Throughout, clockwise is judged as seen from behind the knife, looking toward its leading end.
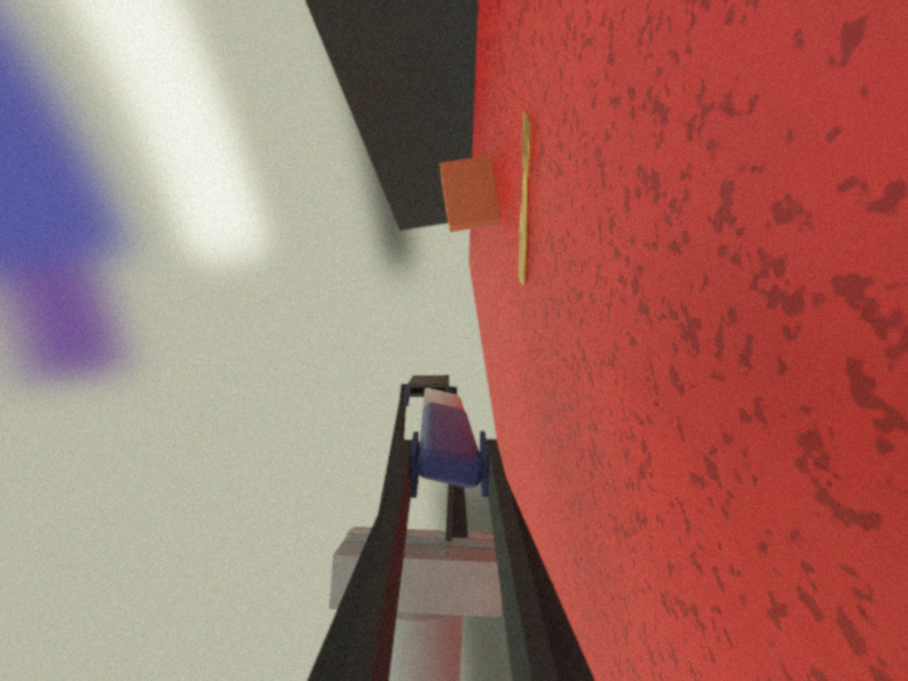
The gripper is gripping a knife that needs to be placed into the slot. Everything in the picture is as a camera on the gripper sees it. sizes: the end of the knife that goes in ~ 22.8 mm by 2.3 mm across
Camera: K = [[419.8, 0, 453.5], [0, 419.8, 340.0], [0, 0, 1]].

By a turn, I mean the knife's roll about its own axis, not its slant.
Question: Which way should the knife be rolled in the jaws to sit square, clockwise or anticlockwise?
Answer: anticlockwise
